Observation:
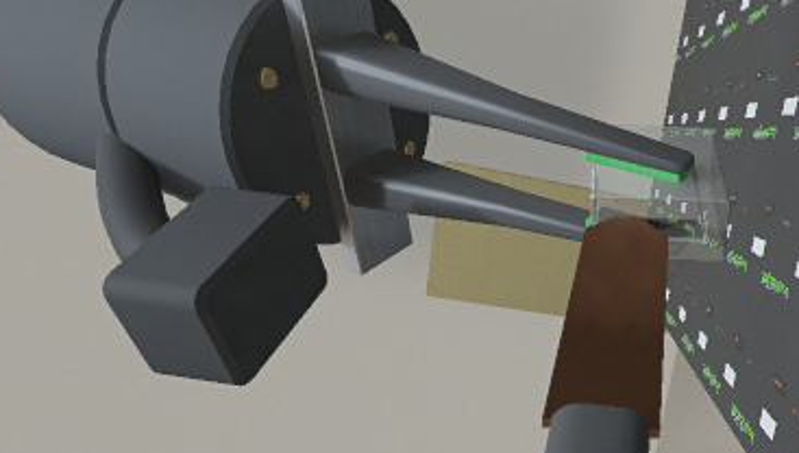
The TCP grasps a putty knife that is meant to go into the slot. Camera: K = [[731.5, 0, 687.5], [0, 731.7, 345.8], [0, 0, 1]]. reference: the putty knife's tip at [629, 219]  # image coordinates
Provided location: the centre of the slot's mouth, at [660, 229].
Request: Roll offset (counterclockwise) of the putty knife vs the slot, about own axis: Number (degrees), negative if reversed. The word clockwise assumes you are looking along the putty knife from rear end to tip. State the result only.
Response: -4
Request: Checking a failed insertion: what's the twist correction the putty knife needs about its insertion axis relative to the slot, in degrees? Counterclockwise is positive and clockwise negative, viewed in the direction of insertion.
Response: 4°
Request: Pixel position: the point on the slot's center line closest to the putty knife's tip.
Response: [660, 237]
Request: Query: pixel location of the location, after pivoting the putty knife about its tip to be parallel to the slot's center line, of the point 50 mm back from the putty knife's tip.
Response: [629, 356]
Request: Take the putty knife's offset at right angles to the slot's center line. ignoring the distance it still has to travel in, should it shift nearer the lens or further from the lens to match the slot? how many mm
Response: further from the lens, 4.8 mm
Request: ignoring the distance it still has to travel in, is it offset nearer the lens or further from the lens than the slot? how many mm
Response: nearer the lens, 4.8 mm
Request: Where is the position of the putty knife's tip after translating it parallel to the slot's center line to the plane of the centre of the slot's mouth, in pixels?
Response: [629, 212]
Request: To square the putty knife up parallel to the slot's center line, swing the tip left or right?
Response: Left
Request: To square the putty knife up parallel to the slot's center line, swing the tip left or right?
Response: Left
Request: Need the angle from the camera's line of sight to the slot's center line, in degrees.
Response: 29°
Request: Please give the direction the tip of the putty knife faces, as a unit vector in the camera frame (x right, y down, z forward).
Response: [0.00, -0.62, 0.79]
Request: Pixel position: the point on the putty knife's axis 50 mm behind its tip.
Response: [610, 357]
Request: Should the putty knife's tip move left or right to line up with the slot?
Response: Right
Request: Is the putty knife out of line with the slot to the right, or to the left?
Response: left
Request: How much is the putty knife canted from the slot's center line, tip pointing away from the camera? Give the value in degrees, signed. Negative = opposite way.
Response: 0
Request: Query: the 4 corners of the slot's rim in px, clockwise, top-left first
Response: [616, 219], [705, 222], [703, 239], [615, 237]
